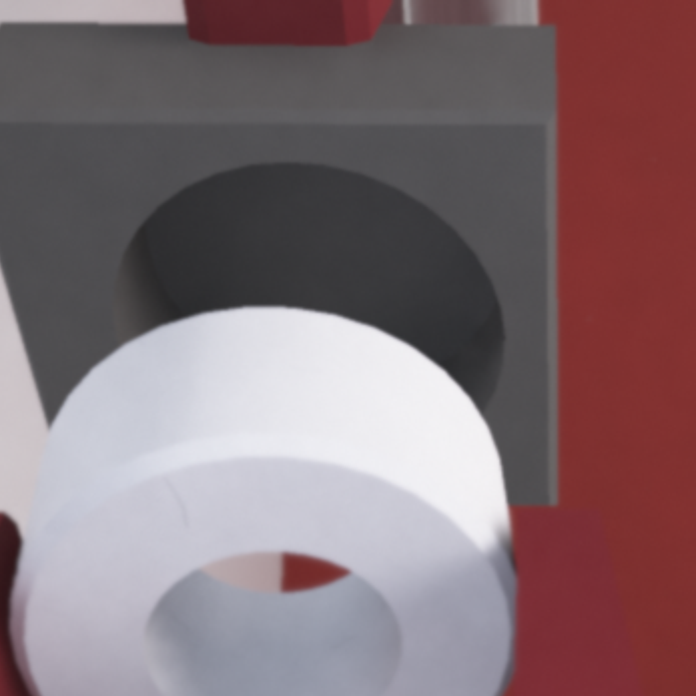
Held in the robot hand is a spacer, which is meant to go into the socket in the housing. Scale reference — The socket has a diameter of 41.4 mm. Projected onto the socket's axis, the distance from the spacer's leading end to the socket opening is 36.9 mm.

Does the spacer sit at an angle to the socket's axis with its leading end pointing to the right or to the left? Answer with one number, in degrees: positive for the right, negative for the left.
-5
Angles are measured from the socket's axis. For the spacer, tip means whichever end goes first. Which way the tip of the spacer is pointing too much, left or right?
It points too much to the left.
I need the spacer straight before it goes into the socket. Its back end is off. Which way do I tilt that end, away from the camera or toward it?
Away from the camera.
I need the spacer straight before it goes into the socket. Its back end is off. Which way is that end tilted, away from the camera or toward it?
Toward the camera.
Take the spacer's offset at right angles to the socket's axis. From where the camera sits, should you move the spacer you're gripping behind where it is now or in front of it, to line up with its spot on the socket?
Behind
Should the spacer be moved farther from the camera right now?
Yes
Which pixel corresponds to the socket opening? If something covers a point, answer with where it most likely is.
(311, 337)
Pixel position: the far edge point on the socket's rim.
(285, 479)
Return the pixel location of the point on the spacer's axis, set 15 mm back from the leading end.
(275, 620)
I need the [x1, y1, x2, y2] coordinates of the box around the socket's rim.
[113, 164, 503, 483]
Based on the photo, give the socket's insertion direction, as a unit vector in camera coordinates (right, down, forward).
[-0.03, -0.71, 0.71]
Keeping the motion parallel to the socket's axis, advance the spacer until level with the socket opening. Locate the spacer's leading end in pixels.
(320, 270)
